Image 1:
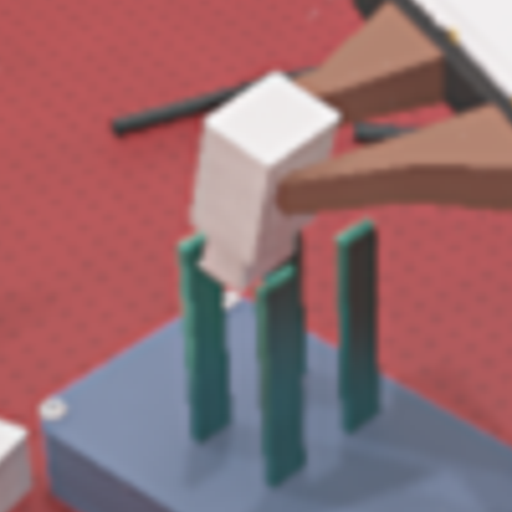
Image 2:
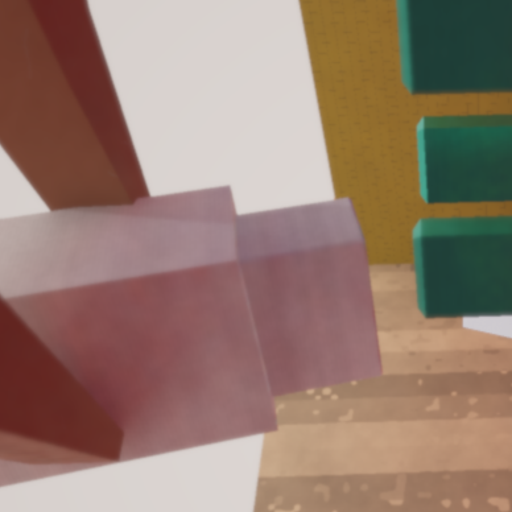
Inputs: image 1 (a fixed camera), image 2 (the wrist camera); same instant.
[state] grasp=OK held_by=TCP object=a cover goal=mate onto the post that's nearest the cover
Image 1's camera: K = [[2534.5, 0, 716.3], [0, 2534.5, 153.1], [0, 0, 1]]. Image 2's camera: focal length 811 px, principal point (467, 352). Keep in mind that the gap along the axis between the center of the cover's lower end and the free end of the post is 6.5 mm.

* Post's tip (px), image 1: (276, 277)
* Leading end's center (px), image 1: (248, 260)
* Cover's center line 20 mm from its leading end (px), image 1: (258, 202)
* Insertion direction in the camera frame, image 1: [-0.06, 0.83, 0.56]
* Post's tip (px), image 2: (415, 269)
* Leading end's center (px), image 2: (366, 287)
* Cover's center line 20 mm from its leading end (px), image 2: (204, 316)
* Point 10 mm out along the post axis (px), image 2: (330, 272)
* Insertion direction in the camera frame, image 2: [1.00, -0.03, 0.01]
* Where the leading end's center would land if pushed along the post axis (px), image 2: (418, 286)
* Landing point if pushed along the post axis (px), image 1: (249, 281)
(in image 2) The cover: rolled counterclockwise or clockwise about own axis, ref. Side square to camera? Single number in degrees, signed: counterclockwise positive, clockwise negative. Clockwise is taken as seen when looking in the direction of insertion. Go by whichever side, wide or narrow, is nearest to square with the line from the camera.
-32.0
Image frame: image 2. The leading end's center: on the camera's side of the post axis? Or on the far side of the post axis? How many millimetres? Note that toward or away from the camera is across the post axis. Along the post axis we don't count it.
6.2 mm to the far side
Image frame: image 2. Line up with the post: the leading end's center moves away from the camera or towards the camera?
Towards
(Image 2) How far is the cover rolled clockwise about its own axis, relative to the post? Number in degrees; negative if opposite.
-4.2
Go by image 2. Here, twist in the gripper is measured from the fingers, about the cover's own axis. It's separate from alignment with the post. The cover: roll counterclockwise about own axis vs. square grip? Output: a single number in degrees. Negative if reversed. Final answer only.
25.3
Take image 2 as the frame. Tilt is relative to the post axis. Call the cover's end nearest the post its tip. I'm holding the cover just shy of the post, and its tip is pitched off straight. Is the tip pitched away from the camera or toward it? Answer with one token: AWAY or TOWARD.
AWAY
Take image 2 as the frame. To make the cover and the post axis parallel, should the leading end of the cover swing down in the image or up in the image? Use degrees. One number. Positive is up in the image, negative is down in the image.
-8.2
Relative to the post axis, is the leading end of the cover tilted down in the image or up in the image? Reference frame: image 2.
Up
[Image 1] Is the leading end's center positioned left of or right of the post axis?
Left
